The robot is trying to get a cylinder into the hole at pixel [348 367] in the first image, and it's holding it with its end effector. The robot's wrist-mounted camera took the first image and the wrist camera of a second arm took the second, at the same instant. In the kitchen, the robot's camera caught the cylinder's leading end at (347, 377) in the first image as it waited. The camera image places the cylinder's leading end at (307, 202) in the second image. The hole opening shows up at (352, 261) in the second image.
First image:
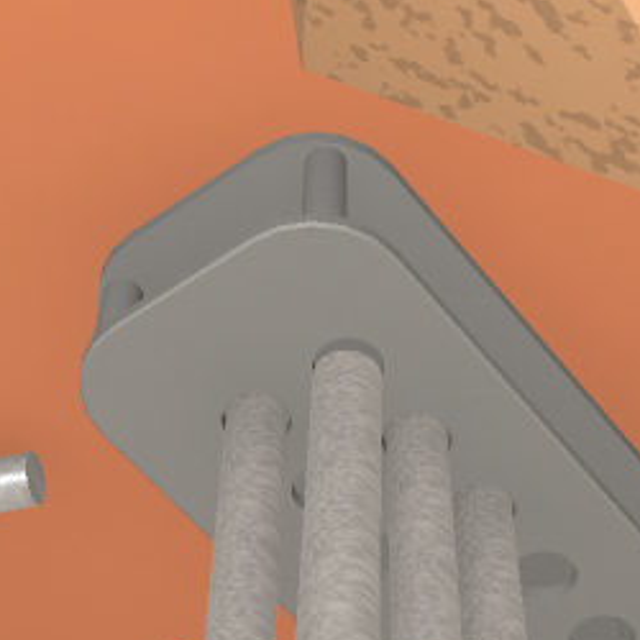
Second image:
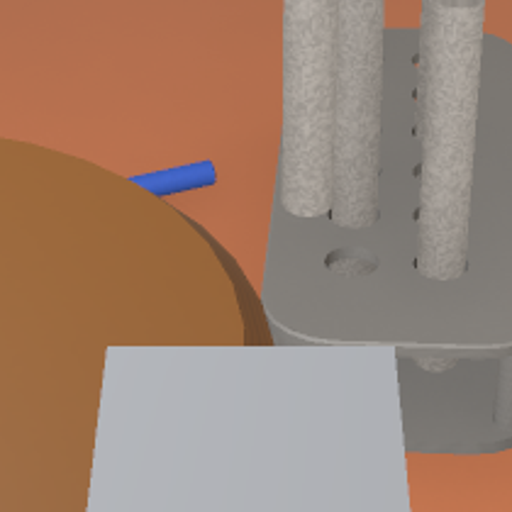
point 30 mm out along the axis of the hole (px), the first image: (347, 556)
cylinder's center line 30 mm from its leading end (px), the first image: (339, 592)
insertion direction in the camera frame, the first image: [0.06, -0.53, 0.85]
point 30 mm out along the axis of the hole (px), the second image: (356, 79)
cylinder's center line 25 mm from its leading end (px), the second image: (310, 38)
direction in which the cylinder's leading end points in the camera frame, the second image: [0.00, 0.80, 0.60]
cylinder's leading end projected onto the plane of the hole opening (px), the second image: (307, 293)
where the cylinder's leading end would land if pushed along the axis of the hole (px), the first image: (347, 290)
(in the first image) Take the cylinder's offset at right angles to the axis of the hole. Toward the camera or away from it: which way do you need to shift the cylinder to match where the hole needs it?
Away
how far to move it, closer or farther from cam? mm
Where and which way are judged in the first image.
farther, 10.5 mm
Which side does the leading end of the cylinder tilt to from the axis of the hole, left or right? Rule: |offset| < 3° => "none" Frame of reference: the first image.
none
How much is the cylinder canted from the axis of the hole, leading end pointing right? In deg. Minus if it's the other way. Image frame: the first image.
1
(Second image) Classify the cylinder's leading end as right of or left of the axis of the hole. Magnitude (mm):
left, 6.5 mm
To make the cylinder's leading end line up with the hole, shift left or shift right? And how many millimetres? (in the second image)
right, 6.5 mm
